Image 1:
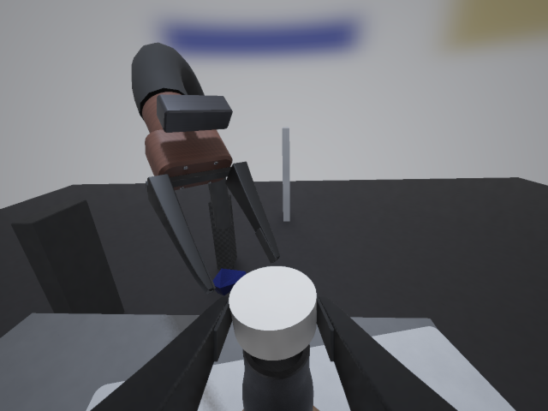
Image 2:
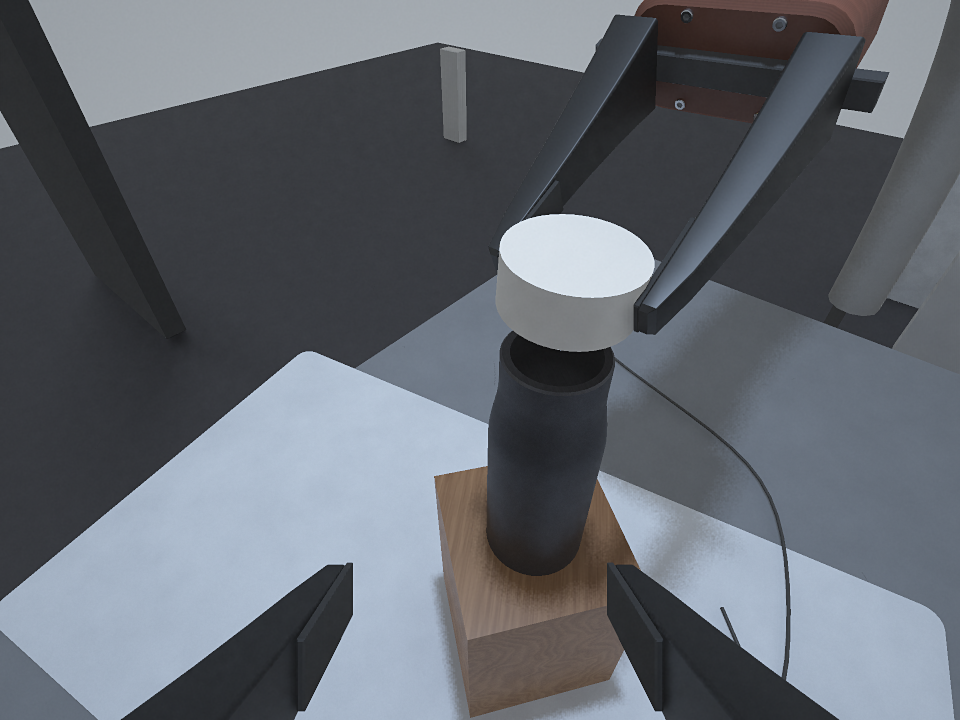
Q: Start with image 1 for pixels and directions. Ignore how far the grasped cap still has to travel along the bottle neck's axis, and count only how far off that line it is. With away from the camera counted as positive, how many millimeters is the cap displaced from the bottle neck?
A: -1.5 mm

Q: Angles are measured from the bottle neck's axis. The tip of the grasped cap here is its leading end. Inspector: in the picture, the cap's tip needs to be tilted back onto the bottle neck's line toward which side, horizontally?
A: Left

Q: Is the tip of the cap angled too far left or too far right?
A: Too far right

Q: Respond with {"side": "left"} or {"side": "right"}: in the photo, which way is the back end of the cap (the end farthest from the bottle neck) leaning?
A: {"side": "left"}
